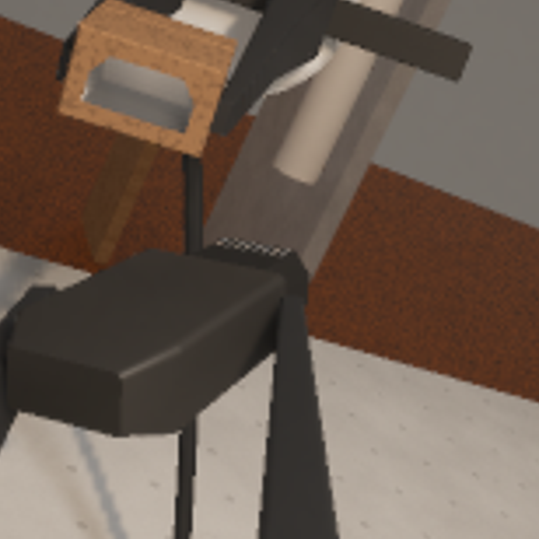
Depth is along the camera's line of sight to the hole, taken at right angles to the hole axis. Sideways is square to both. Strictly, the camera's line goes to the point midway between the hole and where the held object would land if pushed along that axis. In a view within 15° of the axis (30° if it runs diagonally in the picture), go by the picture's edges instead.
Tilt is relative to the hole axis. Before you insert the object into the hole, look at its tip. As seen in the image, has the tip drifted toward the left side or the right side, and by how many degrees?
The right side, 23 degrees
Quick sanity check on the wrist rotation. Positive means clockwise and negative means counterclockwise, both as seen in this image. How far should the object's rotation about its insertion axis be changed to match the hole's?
16°
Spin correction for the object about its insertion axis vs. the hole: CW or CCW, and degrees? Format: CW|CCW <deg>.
CW 16
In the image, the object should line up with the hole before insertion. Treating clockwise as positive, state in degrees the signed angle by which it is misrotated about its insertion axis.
-16°
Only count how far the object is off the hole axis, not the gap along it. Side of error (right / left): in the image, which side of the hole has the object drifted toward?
Right
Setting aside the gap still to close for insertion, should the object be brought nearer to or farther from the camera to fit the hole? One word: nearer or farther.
nearer
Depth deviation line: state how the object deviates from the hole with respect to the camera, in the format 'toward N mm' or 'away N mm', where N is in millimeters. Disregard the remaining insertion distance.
away 13 mm
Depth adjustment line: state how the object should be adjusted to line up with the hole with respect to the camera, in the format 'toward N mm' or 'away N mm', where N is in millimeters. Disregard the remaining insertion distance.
toward 13 mm
